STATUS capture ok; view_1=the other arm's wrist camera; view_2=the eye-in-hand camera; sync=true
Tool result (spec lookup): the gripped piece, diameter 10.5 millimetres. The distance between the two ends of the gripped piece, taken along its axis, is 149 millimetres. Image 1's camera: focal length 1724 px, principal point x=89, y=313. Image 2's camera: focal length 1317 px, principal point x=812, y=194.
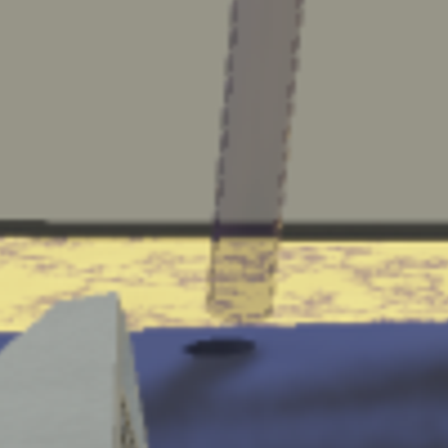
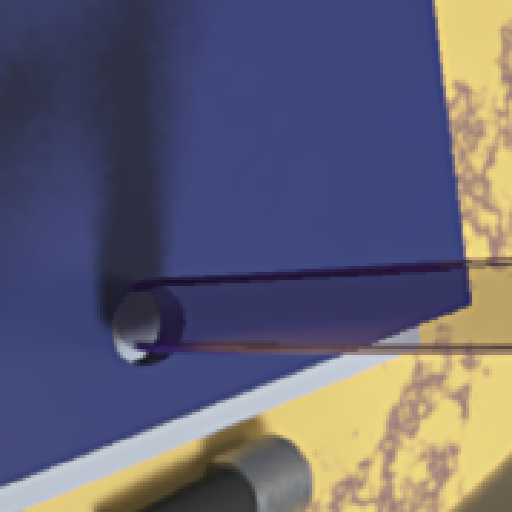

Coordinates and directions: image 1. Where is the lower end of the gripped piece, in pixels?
x=238, y=312
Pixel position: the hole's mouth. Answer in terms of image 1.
x=219, y=347
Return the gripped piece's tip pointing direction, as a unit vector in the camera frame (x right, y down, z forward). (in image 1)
[-0.06, 0.94, 0.35]
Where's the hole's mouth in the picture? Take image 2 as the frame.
x=150, y=325
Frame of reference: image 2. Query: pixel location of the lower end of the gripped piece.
x=151, y=315
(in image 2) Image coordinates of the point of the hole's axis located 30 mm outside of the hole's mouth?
x=295, y=336
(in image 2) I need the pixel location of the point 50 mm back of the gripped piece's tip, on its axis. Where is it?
x=357, y=309
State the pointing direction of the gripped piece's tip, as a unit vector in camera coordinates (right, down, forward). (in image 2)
[-0.80, 0.07, 0.60]
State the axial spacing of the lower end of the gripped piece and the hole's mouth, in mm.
6 mm
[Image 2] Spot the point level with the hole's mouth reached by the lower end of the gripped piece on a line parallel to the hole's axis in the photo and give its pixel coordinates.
x=122, y=313
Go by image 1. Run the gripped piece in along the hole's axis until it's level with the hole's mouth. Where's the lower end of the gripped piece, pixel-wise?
x=241, y=350
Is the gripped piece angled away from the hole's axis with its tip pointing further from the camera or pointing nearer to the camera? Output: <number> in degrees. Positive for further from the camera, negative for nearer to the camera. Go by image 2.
11
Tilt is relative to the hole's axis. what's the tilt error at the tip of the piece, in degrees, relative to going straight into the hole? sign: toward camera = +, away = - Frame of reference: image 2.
-11°
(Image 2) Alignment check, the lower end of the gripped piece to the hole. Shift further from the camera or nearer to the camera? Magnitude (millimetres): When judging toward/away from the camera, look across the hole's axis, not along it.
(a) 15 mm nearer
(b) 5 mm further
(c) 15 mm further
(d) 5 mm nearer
b
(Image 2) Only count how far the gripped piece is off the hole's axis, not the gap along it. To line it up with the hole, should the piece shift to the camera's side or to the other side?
the other side
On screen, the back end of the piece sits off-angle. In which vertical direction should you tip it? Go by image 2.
Down
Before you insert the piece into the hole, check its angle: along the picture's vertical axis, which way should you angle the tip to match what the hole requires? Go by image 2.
Up
